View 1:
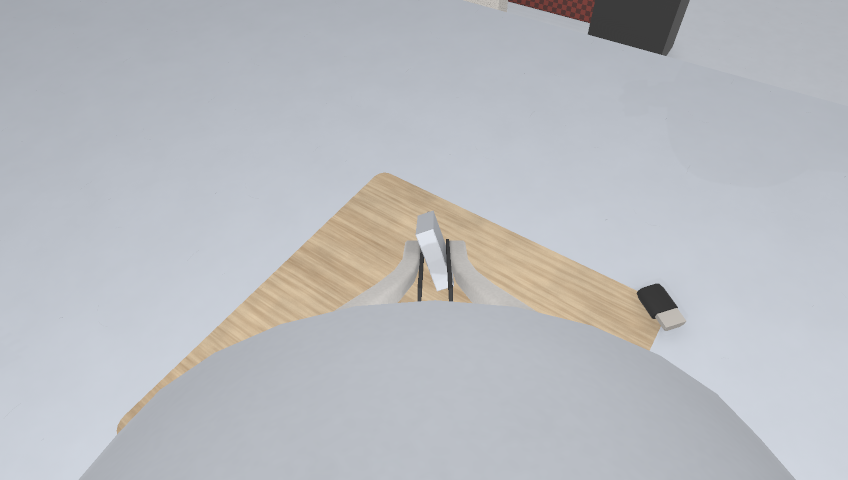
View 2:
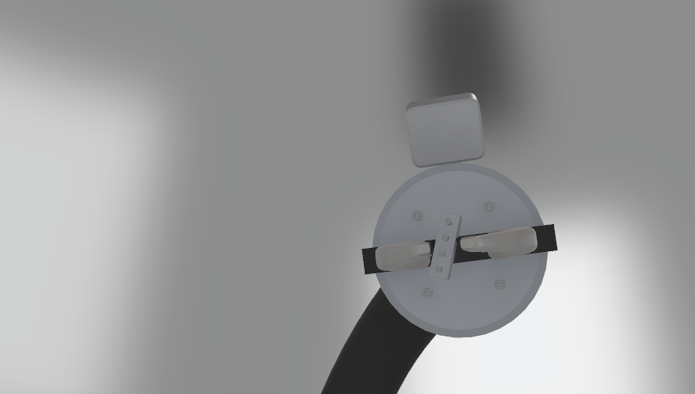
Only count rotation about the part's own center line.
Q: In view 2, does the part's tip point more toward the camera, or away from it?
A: Toward
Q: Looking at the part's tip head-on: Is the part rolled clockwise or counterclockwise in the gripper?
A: Clockwise
